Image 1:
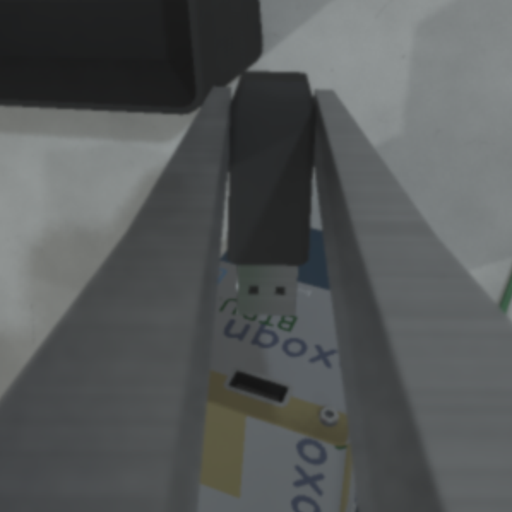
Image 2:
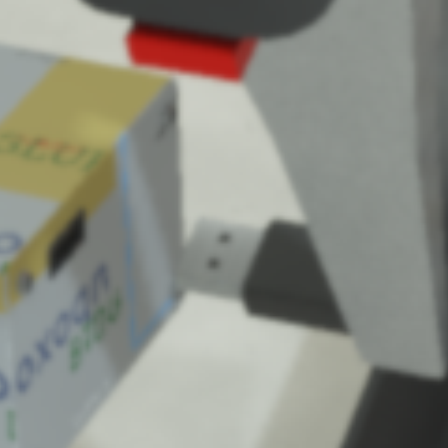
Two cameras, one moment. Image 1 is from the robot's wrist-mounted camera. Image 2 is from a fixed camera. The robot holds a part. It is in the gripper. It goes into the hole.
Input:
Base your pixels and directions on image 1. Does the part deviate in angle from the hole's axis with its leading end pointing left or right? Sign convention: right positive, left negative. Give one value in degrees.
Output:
+2

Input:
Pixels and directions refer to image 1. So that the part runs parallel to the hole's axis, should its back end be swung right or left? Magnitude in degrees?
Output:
right, 2°

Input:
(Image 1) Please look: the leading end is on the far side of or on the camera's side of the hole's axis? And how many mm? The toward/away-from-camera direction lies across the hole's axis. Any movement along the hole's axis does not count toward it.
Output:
camera's side, 4.5 mm

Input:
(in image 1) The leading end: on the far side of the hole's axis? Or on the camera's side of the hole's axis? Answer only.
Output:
camera's side

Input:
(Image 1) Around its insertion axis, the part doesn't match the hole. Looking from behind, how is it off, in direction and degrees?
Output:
Counter-clockwise by 20°

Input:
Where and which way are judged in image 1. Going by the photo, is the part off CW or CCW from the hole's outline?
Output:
It's off 20° CCW.
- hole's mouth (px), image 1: [258, 386]
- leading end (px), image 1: [265, 308]
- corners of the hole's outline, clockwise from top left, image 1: [236, 370], [289, 387], [282, 403], [227, 385]
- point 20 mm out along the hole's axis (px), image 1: [265, 304]
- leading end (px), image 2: [187, 253]
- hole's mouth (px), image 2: [66, 243]
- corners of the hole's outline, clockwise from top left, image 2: [82, 212], [83, 237], [50, 275], [49, 250]
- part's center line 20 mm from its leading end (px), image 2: [305, 275]
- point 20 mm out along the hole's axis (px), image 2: [179, 267]
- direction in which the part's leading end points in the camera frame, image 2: [-0.93, -0.17, 0.32]
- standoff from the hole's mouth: 22.4 mm
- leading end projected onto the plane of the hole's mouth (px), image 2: [61, 226]
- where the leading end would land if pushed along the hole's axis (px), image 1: [258, 402]

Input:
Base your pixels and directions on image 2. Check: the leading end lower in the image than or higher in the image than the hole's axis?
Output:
higher

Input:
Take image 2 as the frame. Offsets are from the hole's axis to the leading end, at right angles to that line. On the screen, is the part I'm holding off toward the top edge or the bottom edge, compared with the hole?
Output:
top
